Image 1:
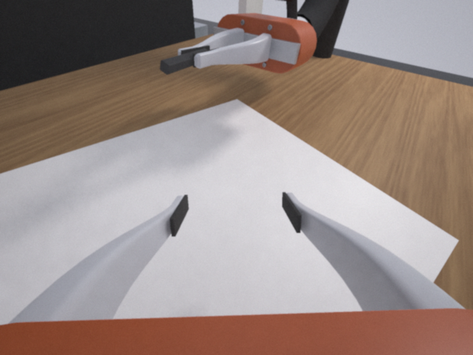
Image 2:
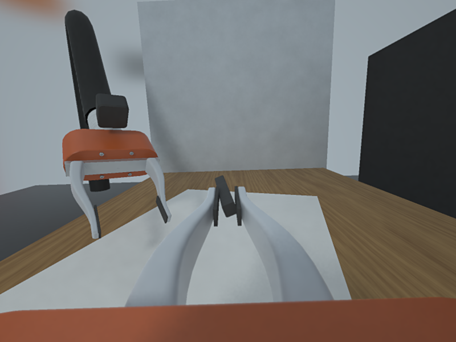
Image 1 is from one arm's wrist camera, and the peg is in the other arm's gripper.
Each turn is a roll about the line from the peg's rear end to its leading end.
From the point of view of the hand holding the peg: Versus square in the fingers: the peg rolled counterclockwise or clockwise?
counterclockwise
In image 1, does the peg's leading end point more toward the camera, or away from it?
toward
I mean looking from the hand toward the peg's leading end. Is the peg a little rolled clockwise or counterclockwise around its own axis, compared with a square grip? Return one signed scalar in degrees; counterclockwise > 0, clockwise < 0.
+20
